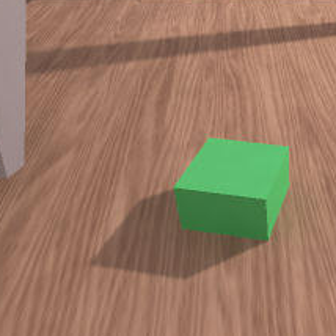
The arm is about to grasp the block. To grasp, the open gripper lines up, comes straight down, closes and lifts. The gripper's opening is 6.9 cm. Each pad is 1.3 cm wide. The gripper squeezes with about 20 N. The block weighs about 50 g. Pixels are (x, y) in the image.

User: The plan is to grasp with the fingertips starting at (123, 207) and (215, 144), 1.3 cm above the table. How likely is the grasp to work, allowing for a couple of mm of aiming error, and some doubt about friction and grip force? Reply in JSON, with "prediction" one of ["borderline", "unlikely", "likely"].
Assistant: {"prediction": "unlikely"}
